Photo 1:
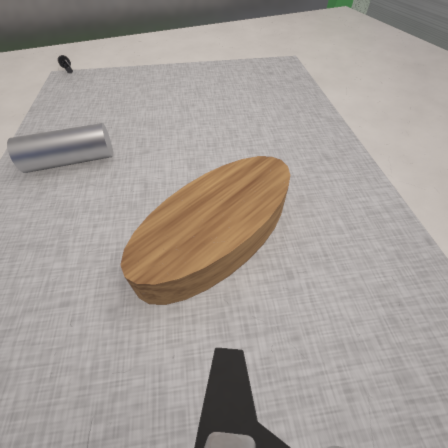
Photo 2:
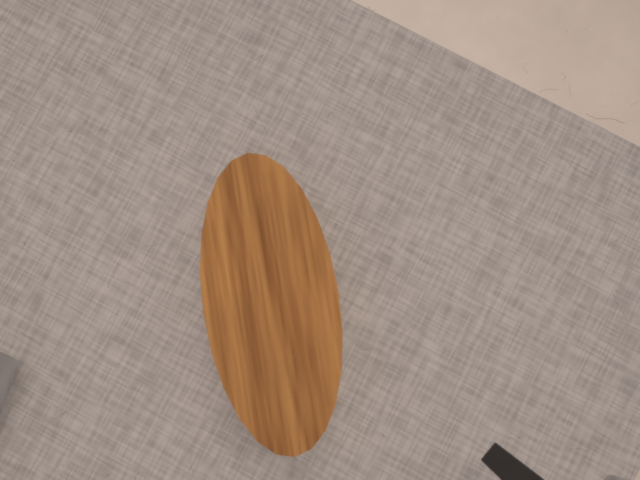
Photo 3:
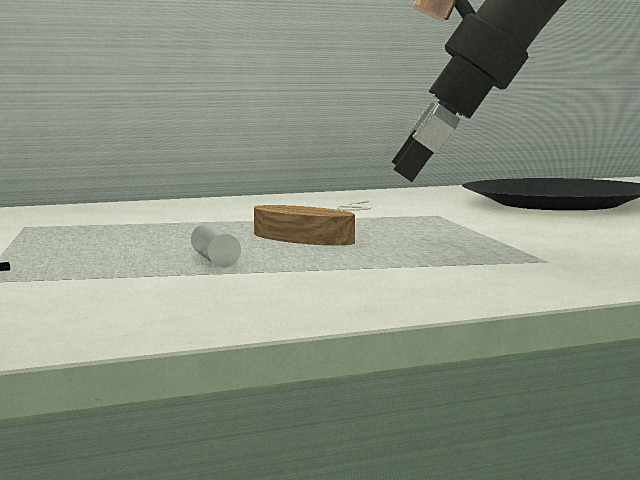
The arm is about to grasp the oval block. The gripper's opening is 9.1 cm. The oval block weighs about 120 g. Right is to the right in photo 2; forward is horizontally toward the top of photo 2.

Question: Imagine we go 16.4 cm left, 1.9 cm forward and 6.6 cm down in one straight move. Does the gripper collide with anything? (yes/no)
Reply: yes
